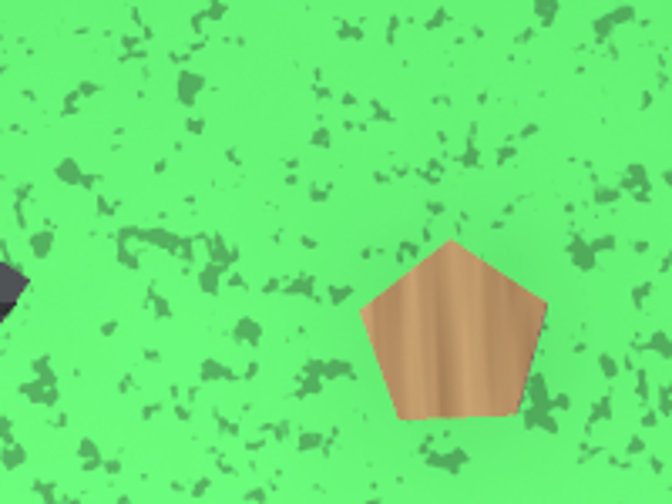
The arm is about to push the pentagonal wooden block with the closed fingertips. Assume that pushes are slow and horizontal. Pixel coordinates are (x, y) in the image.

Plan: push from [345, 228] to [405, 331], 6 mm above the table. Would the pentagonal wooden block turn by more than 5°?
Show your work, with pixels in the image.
In the image, it goes mostly down.
The center of mass is at [457, 339].
The push's line passes left of the center of mass.
Pushing down, left of the center of mass, turns it counterclockwise.
Answer: Yes.
